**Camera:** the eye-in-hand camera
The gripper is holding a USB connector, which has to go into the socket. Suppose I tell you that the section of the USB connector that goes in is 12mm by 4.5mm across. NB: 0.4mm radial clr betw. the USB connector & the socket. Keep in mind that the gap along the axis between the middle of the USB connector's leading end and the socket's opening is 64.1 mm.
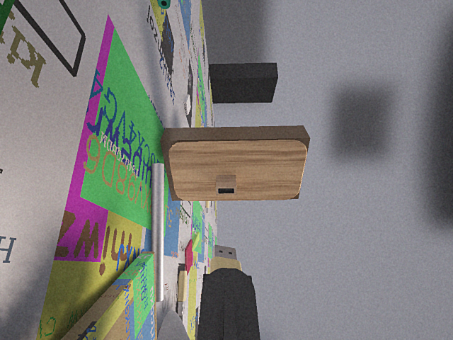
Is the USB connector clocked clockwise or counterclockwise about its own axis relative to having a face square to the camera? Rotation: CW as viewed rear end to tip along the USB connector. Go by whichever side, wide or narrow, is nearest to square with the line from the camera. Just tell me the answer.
Clockwise
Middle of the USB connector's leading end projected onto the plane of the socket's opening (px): (224, 178)
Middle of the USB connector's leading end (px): (224, 249)
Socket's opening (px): (226, 191)
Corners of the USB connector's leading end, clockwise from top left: (214, 244), (235, 248), (233, 254), (212, 251)
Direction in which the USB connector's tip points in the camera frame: [-0.06, -0.29, 0.95]

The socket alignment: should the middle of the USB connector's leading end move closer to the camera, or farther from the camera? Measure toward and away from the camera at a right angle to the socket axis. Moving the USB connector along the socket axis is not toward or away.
Farther

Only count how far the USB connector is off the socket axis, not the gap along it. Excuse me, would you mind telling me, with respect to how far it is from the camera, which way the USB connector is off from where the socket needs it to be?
Too near the camera
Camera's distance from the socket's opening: 20.1 cm

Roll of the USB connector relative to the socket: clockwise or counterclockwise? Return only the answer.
Clockwise
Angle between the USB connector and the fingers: 20°

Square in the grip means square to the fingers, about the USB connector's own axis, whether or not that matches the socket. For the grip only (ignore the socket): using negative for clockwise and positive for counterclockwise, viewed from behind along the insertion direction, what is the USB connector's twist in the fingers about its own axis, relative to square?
-11°
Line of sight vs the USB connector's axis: 34°

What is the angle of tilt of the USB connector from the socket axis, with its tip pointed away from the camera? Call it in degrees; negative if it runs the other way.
19
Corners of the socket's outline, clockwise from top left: (217, 188), (234, 188), (234, 193), (218, 193)
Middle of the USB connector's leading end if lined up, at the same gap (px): (226, 263)
